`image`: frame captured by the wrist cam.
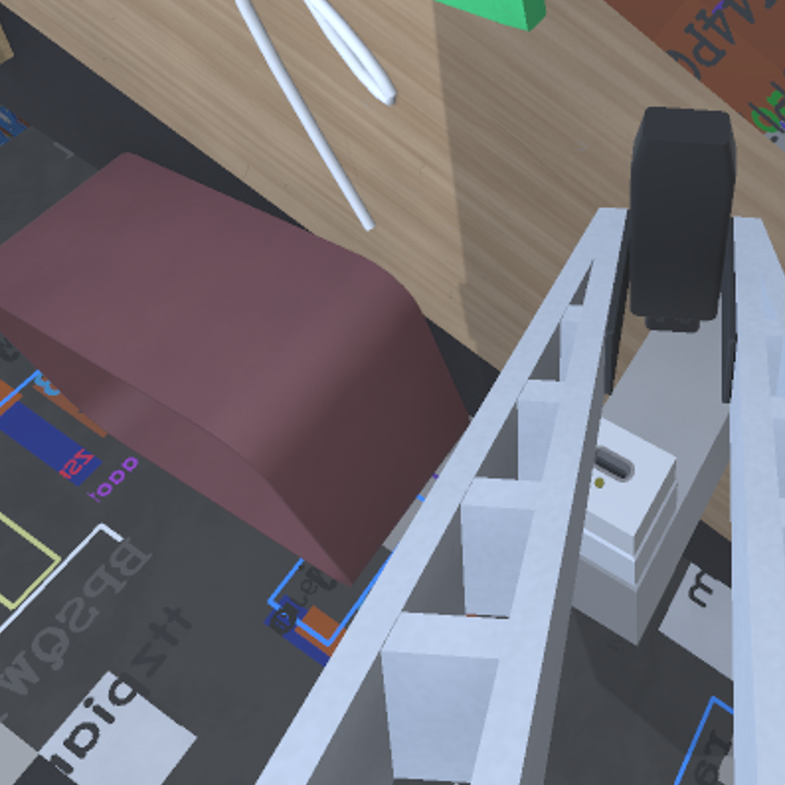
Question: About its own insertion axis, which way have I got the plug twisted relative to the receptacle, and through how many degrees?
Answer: Counterclockwise, through 25 degrees.
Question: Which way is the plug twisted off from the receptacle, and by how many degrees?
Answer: Counterclockwise, 25°
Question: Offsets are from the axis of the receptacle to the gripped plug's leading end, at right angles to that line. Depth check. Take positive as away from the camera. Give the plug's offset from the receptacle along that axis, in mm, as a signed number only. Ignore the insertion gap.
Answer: -6.2
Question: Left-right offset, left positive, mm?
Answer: -10.8 mm
